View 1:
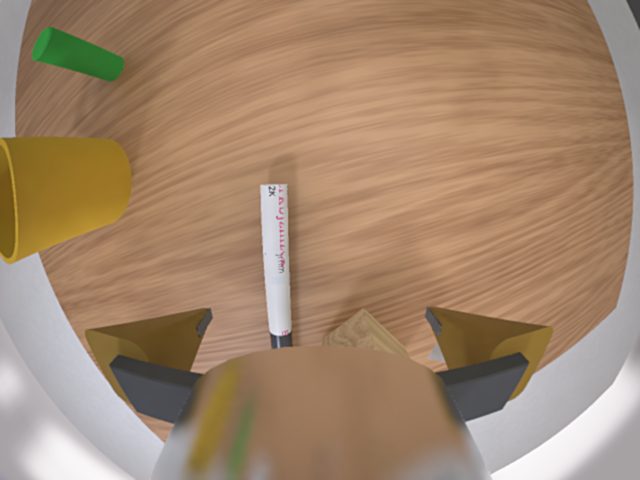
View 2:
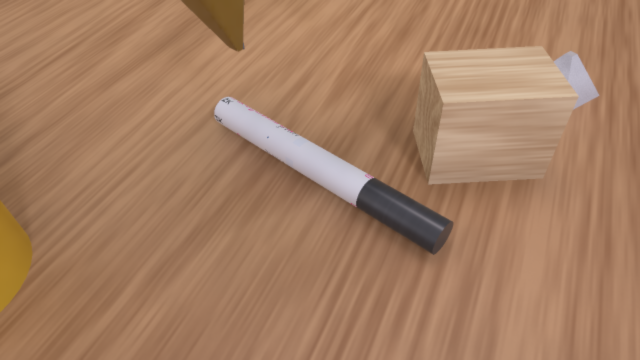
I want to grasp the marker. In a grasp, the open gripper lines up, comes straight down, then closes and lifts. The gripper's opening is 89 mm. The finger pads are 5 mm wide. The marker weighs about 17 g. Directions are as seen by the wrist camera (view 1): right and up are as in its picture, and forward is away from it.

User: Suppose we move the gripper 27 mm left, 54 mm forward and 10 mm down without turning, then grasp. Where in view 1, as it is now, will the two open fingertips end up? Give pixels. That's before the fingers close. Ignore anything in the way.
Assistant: (208, 302) and (347, 305)

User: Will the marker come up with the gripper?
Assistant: No

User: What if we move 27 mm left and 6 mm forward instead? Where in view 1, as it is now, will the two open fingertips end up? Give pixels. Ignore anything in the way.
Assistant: (167, 304) and (360, 311)

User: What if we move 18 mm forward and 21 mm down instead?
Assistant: (230, 342) and (407, 341)

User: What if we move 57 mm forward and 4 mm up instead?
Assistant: (248, 282) and (390, 281)

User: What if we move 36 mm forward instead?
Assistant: (238, 295) and (400, 294)
